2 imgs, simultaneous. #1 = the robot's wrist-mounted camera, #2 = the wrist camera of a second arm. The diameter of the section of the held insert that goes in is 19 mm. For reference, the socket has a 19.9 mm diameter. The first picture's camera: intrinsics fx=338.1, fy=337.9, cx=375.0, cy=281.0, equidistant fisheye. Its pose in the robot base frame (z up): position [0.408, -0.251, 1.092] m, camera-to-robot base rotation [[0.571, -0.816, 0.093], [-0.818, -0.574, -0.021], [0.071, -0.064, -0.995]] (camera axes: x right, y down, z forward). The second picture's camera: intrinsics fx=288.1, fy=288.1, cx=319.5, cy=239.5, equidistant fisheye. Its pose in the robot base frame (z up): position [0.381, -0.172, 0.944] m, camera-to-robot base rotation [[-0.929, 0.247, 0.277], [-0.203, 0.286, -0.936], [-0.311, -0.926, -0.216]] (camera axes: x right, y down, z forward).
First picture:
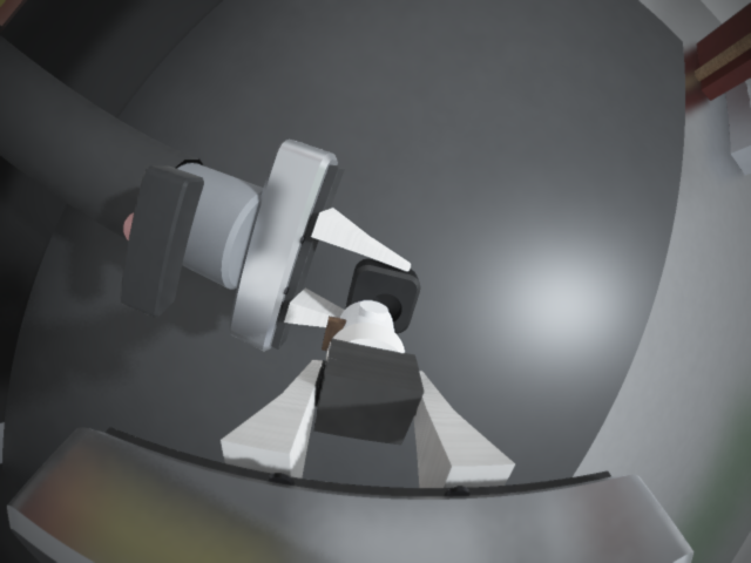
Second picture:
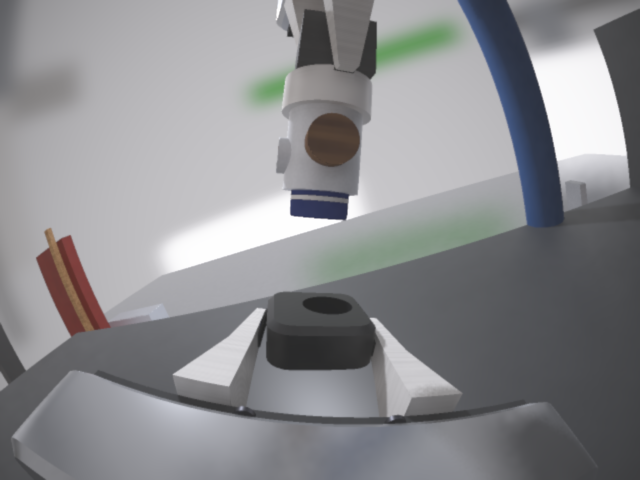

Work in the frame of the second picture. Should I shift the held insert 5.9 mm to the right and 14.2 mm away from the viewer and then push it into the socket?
Yes. It's already straight, so go ahead.
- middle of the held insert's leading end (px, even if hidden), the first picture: (365, 317)
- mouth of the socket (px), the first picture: (384, 309)
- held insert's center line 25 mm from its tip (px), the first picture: (365, 344)
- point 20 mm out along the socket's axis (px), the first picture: (386, 325)
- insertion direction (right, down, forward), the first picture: [0.00, -0.33, 0.94]
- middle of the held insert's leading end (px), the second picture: (318, 218)
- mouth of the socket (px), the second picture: (327, 304)
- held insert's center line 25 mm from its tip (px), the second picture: (324, 142)
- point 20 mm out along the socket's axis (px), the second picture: (332, 255)
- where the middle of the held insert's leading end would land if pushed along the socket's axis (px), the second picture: (310, 317)
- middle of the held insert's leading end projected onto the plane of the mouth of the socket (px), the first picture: (366, 291)
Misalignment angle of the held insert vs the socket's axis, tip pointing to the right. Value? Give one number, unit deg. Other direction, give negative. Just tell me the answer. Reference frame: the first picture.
-1
